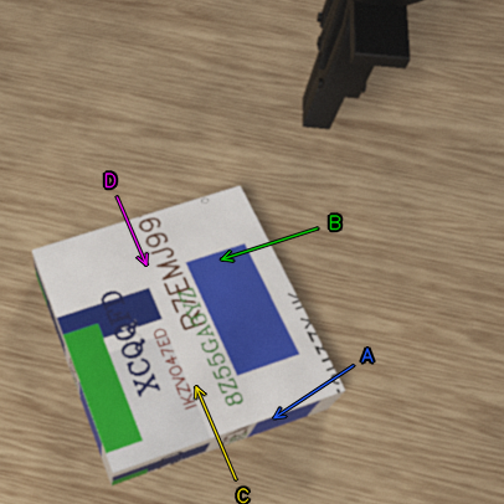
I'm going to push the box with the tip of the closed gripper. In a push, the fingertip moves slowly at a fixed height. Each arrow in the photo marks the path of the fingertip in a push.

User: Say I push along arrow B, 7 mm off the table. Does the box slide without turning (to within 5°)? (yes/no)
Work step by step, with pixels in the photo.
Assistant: The push goes from (317, 228) to (222, 259).
In the photo, it goes mostly left.
The center of mass is at (178, 328). Projected to the push's height, it's at (177, 335).
The push's line passes above the center of mass.
Pushing left, above the center of mass, turns it counterclockwise.
Answer: no
